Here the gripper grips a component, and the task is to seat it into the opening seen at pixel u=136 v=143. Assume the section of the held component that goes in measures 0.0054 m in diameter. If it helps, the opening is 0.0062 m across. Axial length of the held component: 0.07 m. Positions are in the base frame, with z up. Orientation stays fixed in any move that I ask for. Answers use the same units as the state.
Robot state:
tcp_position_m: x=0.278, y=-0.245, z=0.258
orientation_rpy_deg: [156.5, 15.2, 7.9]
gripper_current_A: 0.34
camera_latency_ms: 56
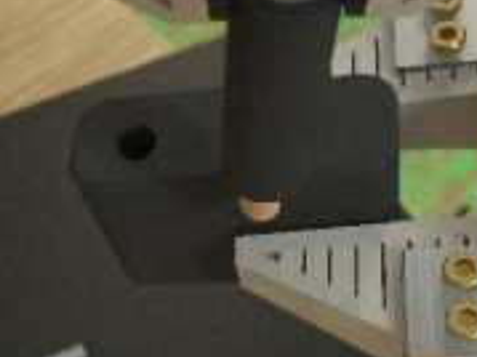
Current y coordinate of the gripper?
-0.245 m

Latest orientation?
[156.5, 15.2, 7.9]
